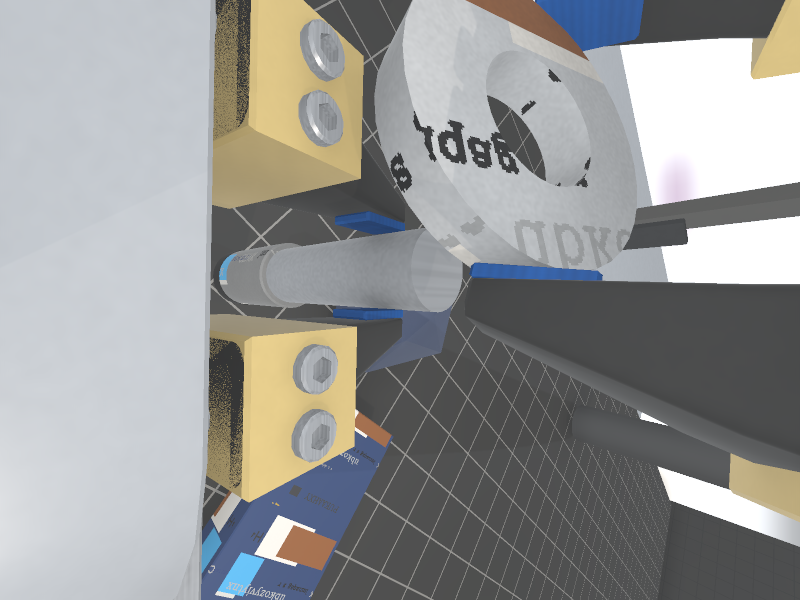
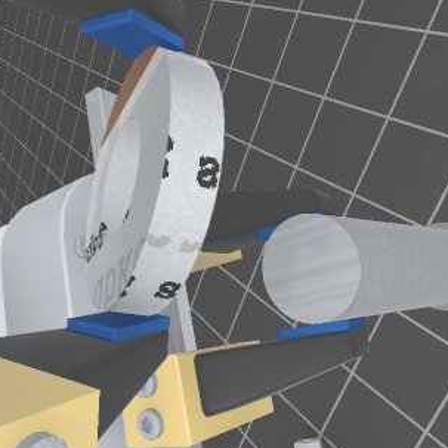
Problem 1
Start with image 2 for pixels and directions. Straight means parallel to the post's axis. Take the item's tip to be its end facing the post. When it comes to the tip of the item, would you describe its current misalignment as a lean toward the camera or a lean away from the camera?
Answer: Toward
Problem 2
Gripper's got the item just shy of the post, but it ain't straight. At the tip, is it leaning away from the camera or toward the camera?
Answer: Toward
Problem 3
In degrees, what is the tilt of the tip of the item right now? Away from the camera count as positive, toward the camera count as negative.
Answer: -22°
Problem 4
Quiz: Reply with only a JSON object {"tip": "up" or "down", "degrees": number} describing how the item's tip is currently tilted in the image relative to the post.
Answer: {"tip": "down", "degrees": 6}
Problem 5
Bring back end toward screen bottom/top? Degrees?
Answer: Toward screen bottom, 6°
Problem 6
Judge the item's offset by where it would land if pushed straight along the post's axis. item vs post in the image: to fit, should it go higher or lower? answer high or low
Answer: low
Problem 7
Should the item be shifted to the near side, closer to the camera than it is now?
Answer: Yes
